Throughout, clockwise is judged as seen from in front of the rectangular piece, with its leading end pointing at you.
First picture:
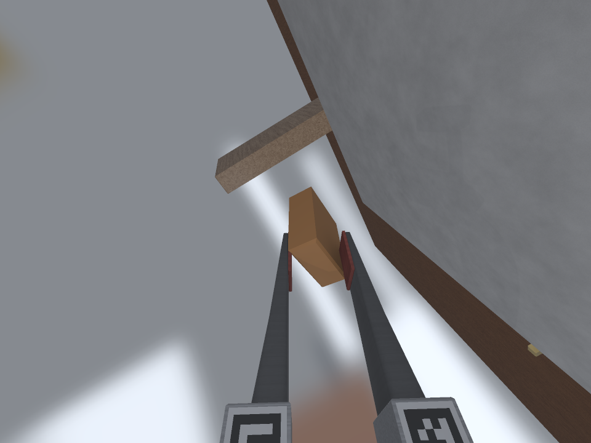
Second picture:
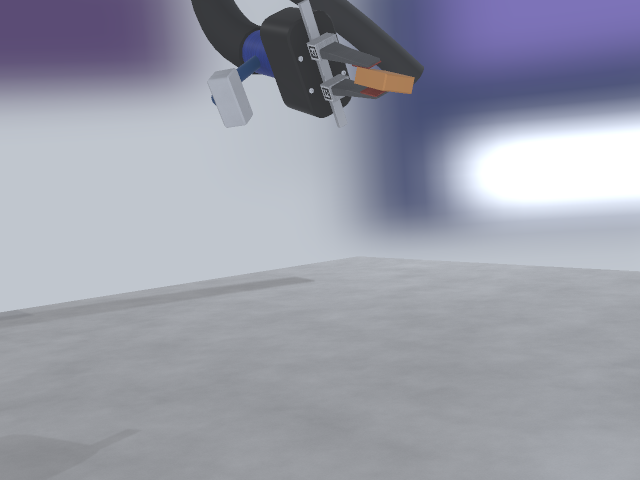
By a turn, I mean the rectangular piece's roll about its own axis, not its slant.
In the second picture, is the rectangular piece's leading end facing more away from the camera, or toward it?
Toward
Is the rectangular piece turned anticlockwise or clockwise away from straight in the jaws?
Clockwise
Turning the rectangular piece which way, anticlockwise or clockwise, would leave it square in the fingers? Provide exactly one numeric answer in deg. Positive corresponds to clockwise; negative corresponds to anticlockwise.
-31
